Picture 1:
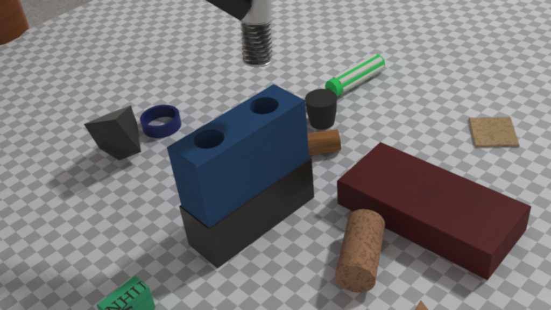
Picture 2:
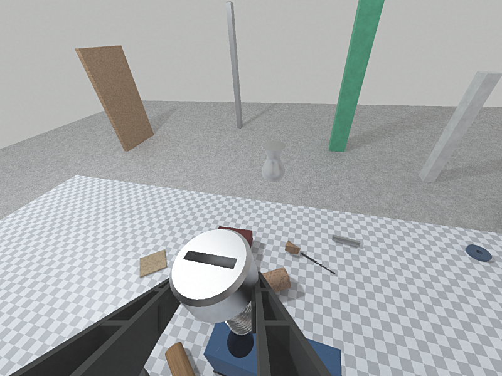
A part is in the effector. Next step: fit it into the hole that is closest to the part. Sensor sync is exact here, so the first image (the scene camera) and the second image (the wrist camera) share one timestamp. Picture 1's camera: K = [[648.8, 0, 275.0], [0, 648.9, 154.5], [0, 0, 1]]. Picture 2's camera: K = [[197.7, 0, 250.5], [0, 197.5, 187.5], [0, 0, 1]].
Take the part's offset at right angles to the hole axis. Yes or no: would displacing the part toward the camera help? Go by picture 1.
No

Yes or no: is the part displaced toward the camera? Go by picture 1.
Yes

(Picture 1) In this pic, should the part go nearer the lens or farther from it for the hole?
Farther

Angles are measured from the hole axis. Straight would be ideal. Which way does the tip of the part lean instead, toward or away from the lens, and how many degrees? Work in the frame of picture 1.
Toward the lens, 7°

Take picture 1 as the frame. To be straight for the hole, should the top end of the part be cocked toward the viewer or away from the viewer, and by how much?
Toward the viewer, 7°

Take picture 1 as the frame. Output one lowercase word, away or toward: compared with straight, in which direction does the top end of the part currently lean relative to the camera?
away

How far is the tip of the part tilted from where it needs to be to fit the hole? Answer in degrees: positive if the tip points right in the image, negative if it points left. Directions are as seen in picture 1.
-5°
